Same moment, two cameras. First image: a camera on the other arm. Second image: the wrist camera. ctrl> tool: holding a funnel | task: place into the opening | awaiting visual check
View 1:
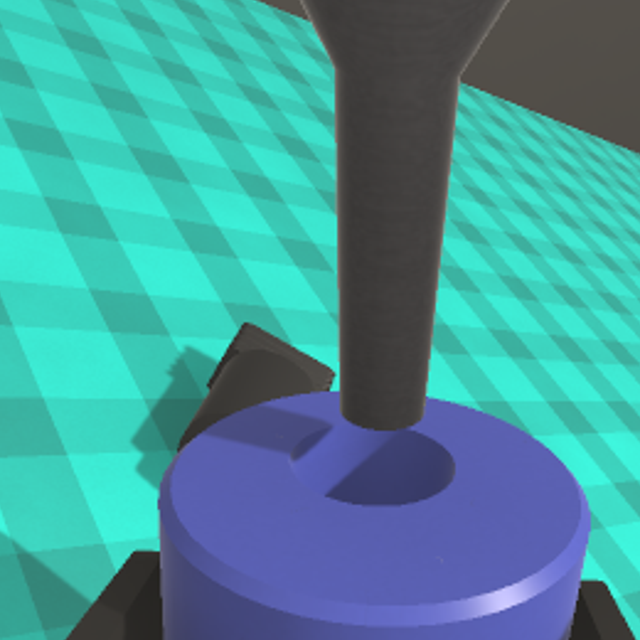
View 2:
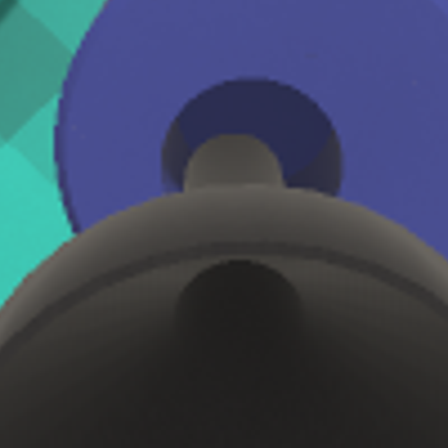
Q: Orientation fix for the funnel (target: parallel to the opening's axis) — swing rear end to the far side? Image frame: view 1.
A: Yes
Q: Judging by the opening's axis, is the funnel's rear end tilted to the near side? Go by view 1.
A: Yes
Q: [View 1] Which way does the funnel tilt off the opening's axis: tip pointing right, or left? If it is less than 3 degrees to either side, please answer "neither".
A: neither
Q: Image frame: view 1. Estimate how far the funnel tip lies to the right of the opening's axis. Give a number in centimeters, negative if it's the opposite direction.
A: 0.05
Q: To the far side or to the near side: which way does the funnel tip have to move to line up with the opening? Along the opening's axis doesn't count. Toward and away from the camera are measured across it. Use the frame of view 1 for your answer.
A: Near side
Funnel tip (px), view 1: (382, 409)
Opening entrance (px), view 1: (373, 461)
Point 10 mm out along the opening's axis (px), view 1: (379, 379)
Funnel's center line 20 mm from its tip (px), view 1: (390, 233)
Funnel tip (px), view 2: (233, 179)
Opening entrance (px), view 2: (252, 166)
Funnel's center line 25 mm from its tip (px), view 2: (237, 272)
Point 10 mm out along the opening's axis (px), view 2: (249, 195)
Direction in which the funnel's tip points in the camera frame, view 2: [-0.11, -0.25, 0.96]
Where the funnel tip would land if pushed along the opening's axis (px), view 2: (235, 163)
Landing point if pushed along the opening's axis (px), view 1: (378, 454)
